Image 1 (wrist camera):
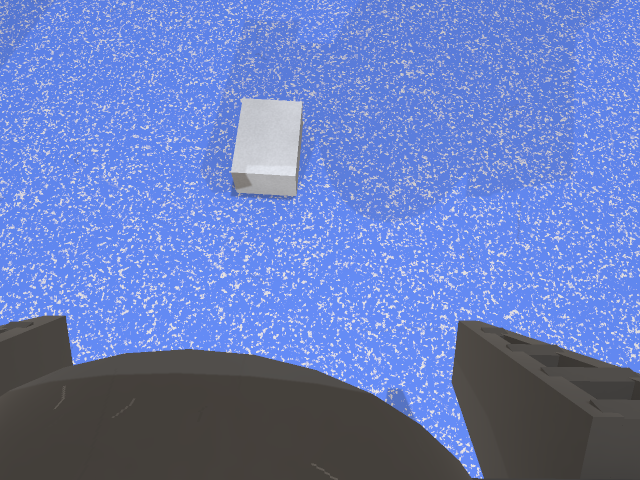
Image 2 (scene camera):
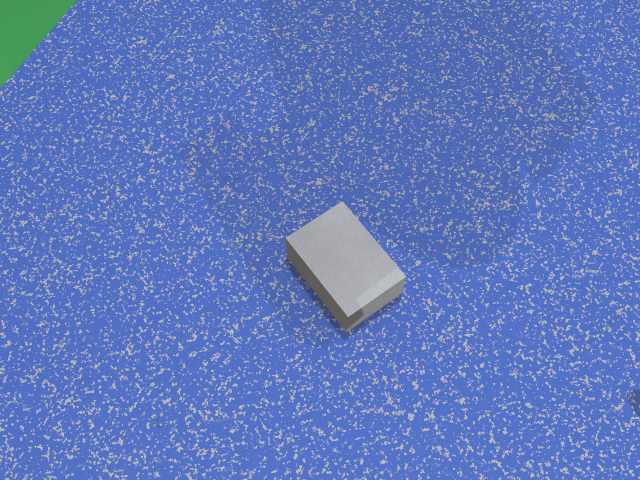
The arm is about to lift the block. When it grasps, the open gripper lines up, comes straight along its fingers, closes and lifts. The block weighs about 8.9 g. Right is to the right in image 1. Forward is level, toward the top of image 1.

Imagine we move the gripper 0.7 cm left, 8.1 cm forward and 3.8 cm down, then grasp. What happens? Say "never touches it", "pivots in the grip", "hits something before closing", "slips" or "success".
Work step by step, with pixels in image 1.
Open fingertips: [151, 140] and [378, 145]
Their height above the table: 1.1 cm
Way in: clear.
The fingers overlap it by 1.1 cm from their tips.
Width at the pads: 2.2 cm
Once gripped, the pads press on it head-on.
Weight: about 8.9 g
Center of mass: [269, 147]
The pads can hold that.
Answer: success

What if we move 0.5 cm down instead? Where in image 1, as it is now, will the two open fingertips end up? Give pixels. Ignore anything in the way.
[82, 352] and [447, 356]

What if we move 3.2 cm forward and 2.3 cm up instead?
[51, 160] and [468, 168]

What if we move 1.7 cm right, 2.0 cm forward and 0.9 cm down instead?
[176, 275] and [504, 279]

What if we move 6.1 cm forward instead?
[121, 114] and [427, 120]
